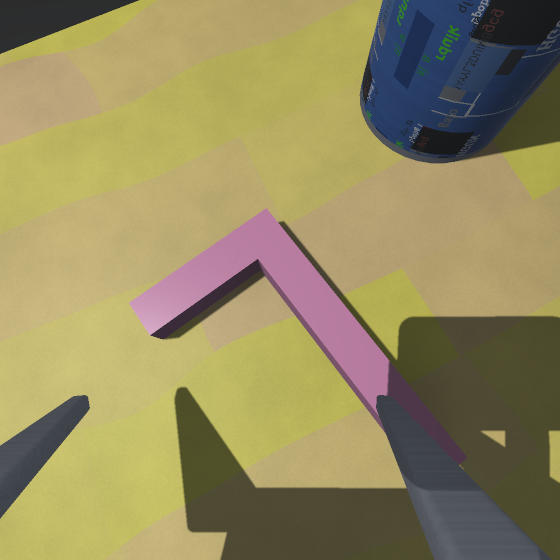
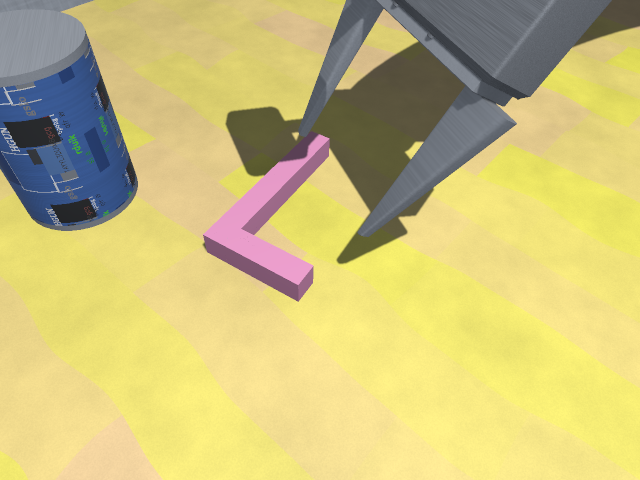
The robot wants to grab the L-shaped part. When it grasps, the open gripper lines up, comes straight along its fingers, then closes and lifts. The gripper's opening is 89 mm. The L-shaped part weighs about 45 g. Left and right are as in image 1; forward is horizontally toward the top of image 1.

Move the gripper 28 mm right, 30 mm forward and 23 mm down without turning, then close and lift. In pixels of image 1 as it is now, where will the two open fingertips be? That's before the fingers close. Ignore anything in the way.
[201, 318] and [431, 317]

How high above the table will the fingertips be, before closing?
22 mm

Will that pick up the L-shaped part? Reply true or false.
false
